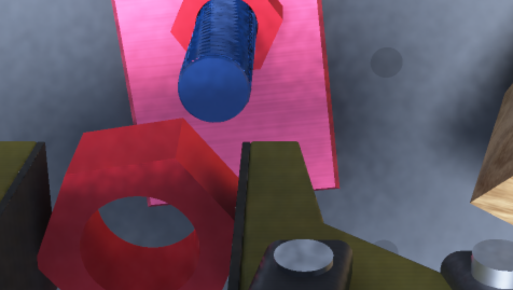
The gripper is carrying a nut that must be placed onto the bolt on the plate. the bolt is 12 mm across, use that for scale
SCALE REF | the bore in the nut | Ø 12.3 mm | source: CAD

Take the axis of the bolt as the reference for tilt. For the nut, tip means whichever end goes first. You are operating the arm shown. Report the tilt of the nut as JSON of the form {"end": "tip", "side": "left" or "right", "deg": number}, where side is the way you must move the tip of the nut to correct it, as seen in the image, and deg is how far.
{"end": "tip", "side": "right", "deg": 2}
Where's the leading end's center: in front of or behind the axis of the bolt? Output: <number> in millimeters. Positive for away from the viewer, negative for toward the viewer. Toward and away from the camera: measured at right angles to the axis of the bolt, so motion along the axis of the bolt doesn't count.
-1.8
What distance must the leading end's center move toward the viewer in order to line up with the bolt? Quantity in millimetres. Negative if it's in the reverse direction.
-1.8
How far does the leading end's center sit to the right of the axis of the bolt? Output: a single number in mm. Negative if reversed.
-4.6
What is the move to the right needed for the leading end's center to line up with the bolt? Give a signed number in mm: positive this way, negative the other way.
4.6
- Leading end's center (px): [151, 200]
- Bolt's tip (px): [213, 90]
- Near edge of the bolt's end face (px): [221, 57]
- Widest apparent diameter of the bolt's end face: 72 px
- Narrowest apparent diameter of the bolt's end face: 67 px
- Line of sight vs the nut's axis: 30°
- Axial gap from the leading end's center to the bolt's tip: 41.4 mm
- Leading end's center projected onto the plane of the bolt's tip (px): [187, 73]
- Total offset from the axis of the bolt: 4.9 mm
